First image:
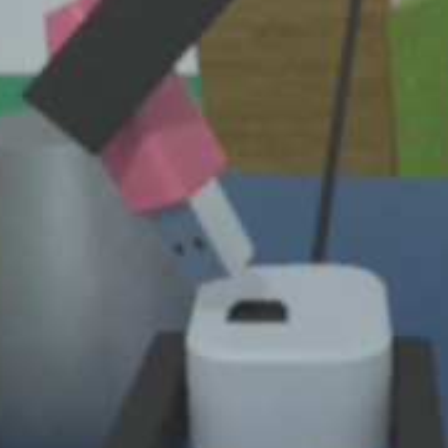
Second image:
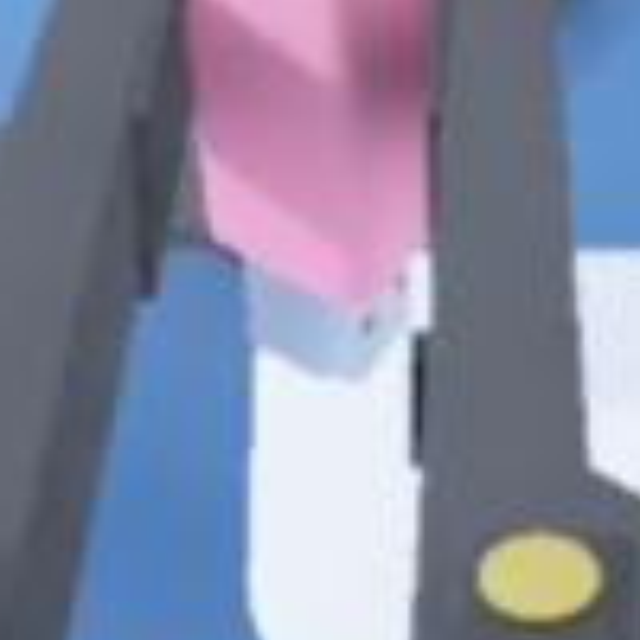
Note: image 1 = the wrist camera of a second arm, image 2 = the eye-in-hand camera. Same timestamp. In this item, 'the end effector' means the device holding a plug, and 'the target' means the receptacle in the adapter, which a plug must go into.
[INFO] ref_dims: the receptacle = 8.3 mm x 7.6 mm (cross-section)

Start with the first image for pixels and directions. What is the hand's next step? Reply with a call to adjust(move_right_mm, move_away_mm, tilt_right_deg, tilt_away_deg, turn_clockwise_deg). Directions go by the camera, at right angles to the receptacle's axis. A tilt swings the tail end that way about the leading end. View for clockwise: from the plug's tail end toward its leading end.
adjust(4.4, 7.3, 26, -4, -31)
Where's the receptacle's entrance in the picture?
(258, 311)
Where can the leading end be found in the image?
(224, 269)
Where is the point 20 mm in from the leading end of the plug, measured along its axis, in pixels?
(151, 136)
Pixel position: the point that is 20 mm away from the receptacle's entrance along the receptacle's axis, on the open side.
(255, 174)
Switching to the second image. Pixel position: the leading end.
(339, 324)
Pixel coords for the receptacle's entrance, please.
(469, 398)
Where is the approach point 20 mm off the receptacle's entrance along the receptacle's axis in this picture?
(451, 374)
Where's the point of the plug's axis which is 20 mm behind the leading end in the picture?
(323, 136)
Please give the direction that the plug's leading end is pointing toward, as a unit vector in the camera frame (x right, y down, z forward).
[-0.01, 0.72, 0.70]
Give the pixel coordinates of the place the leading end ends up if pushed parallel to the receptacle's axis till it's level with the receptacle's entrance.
(352, 338)
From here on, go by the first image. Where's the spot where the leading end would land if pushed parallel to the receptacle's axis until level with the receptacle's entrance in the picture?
(226, 334)
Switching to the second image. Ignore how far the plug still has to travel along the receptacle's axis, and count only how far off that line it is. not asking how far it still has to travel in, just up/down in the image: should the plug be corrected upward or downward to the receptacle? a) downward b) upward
a
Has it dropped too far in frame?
No
